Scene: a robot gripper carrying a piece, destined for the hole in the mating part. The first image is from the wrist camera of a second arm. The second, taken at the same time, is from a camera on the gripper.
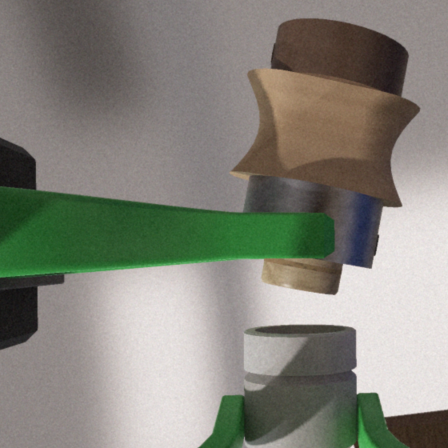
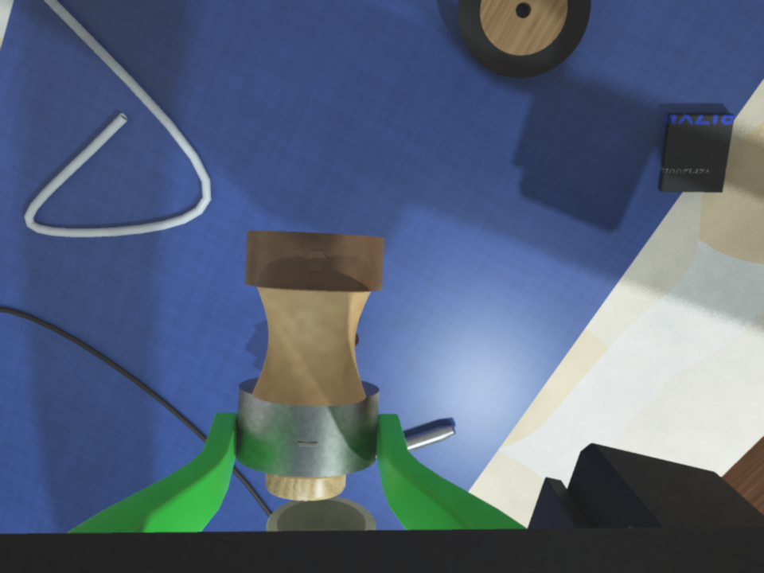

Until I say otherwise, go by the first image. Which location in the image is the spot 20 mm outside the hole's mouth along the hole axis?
(300,229)
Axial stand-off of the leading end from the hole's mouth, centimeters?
0.8 cm
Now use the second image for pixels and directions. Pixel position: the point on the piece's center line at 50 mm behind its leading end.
(316,239)
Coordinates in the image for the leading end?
(305,487)
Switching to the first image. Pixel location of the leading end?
(299,288)
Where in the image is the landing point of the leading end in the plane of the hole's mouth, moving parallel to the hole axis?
(299,327)
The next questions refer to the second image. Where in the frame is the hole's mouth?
(321,523)
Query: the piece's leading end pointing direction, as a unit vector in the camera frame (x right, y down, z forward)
[-0.05, 1.00, 0.04]
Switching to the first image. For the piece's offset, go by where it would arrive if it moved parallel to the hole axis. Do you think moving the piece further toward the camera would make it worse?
No
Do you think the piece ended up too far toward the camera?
No
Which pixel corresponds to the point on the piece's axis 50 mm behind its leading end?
(342,48)
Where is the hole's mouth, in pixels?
(300,329)
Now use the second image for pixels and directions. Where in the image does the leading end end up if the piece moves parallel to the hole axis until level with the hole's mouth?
(304,523)
